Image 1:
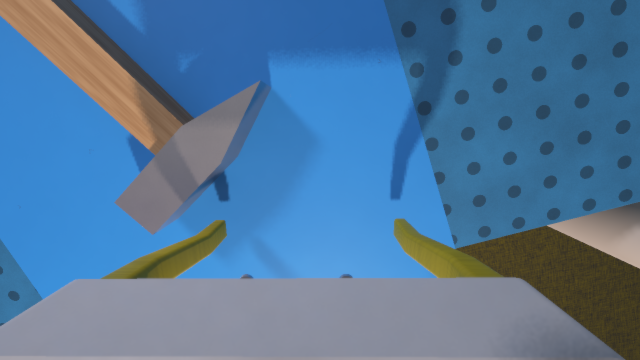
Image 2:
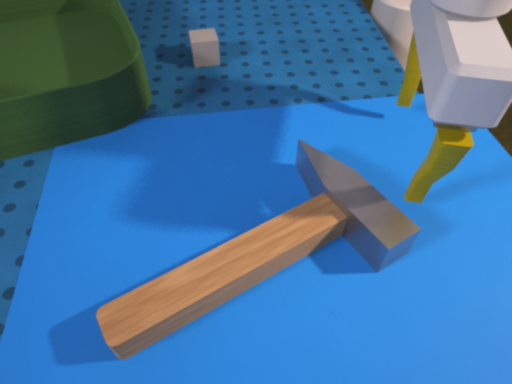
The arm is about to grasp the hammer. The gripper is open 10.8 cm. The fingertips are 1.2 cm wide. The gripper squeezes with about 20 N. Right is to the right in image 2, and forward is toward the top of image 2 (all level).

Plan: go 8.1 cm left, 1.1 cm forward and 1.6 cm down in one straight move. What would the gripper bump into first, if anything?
The hammer
